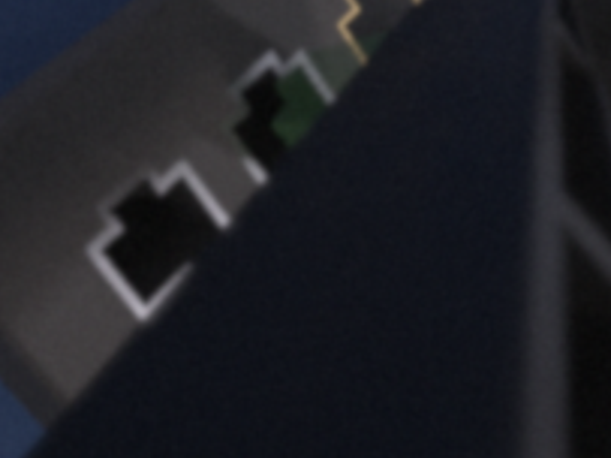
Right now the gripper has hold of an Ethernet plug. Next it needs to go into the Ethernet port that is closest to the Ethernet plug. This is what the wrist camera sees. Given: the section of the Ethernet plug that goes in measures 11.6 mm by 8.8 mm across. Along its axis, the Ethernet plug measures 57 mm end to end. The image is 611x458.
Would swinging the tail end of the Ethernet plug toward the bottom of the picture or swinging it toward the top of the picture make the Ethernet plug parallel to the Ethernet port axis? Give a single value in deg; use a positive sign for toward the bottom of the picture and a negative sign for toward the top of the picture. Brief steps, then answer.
Tip at (315, 110)
10 mm back along its center line: (386, 95)
If it were straight, that would be at (377, 97)
The difference has a component of 0.5 px toward the top of the picture
At about 10.28 px/mm, that's 0.5 / 10.28 = 0.0 mm
Its tail end leans asin(0.0 / 10) = 0° that way
So: 0
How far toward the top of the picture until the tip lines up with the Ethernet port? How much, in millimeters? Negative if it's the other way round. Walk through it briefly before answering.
Tip at (315, 110), Ethernet port at (285, 121)
Gap along the axis ≈ 4.0 mm
Pushed straight in, it lands at (292, 114)
Its miss has a component of 5.5 px toward the top of the picture
Scale that way ≈ 9.43 px/mm
Offset = 5.5 / 9.43 = 0.6 mm
So: -0.6
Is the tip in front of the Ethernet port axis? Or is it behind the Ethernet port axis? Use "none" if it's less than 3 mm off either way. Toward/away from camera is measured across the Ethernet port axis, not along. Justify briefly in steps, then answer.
Tip at (315, 110), Ethernet port at (285, 121)
Gap along the axis ≈ 4.0 mm
Pushed straight in, it lands at (292, 114)
Its miss has a component of 9.1 px away from the viewer
Scale that way ≈ 7.59 px/mm
Offset = 9.1 / 7.59 = 1.2 mm
So: none
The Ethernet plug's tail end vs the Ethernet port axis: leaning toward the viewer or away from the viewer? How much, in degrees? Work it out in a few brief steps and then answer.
If it were straight, the Ethernet plug would be seen about 38° from end-on
It's seen about 46° from end-on
Its tail end leans 46 - 38 = 8° away from the viewer, so its tip points toward the viewer
So: Away, 8°
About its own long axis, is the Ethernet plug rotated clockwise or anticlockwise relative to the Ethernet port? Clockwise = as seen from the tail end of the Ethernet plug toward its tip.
Anticlockwise
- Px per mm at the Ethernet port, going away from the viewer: 7.6
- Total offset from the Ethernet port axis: 1.3 mm
